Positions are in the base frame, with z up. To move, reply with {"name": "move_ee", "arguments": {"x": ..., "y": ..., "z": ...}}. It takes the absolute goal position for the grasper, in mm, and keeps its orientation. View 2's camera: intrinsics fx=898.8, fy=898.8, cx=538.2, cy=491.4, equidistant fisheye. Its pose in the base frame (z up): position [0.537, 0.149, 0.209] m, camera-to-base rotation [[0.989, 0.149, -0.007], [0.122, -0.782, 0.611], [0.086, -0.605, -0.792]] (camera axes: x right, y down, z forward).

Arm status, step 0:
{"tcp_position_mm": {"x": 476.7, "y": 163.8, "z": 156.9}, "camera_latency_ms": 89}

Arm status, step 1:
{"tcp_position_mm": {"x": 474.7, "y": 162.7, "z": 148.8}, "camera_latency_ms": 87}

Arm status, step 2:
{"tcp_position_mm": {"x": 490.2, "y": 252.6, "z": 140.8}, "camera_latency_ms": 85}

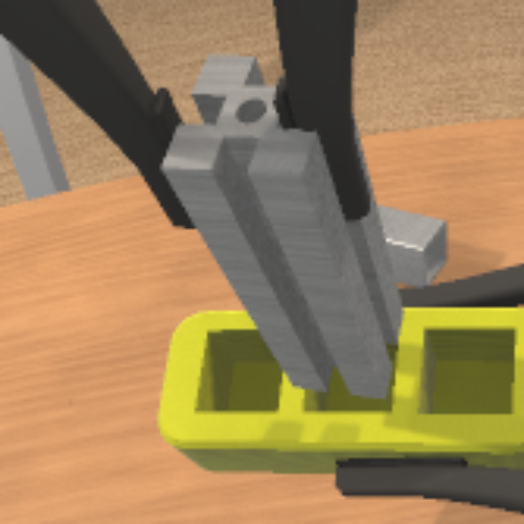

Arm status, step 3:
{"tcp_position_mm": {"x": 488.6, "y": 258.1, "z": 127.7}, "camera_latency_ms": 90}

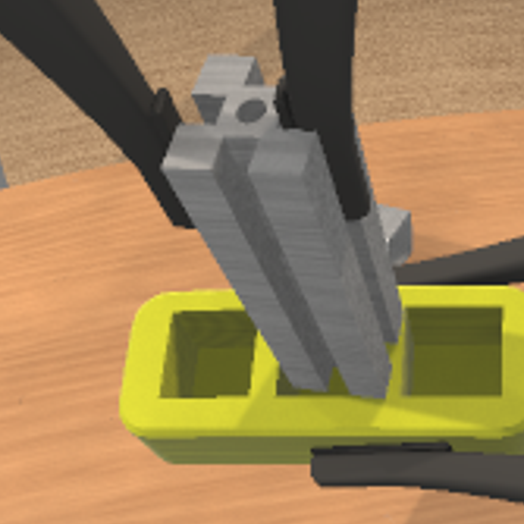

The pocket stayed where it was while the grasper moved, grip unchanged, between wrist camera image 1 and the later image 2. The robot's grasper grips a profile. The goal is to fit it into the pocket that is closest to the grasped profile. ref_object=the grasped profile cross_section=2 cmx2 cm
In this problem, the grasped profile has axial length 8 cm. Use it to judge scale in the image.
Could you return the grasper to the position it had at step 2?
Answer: {"name": "move_ee", "arguments": {"x": 490.2, "y": 252.6, "z": 140.8}}

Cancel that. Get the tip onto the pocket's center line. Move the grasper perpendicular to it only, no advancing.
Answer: {"name": "move_ee", "arguments": {"x": 483.9, "y": 257.4, "z": 127.4}}

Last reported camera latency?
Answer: 90 ms

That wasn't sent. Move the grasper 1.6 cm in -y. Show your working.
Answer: Now at {"x": 488.6, "y": 258.1, "z": 127.7}
Move by {"x": 0.0, "y": -16.0, "z": 0.0}
x: 488.6 + 0.0 = 488.6
y: 258.1 - 16.0 = 242.1
z: 127.7 + 0.0 = 127.7
Answer: {"name": "move_ee", "arguments": {"x": 488.6, "y": 242.1, "z": 127.7}}
